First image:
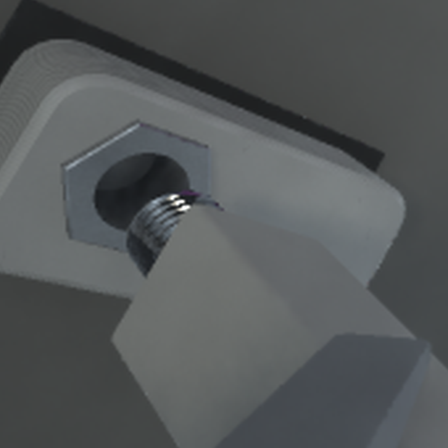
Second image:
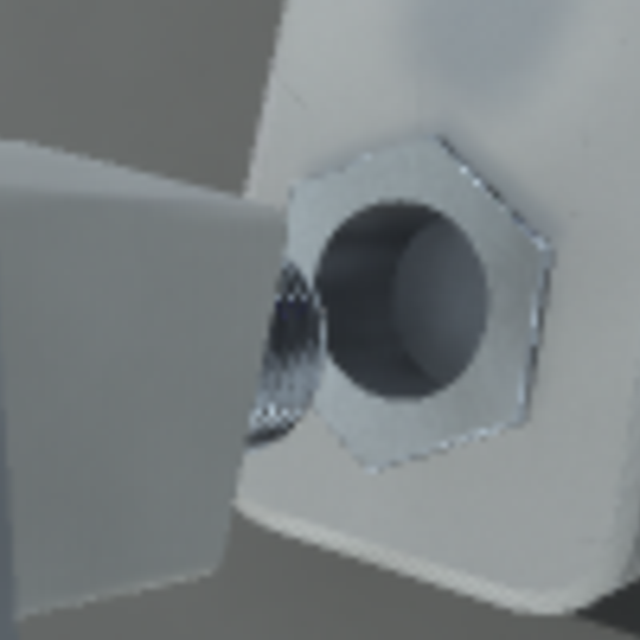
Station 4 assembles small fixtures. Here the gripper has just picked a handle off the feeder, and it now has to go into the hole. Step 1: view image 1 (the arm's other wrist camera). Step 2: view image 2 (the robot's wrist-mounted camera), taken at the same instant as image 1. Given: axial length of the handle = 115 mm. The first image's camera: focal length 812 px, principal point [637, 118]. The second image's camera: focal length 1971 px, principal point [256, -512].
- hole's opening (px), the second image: [399, 298]
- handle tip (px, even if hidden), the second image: [238, 342]
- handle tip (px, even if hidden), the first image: [176, 231]
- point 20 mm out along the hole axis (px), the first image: [175, 232]
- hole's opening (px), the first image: [143, 192]
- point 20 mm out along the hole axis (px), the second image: [322, 296]
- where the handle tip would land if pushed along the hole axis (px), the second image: [359, 339]
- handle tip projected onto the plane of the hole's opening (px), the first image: [129, 173]
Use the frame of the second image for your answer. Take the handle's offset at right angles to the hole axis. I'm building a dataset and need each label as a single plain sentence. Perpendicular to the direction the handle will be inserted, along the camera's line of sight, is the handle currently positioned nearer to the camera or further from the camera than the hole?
It is positioned further from the camera.
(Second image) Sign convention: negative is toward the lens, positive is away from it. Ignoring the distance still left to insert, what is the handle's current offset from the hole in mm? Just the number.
4
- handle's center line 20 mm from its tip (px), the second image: [126, 346]
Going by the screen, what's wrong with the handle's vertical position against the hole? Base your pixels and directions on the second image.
It's low
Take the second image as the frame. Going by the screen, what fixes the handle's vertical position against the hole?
Bring it higher
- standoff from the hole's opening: 29 mm
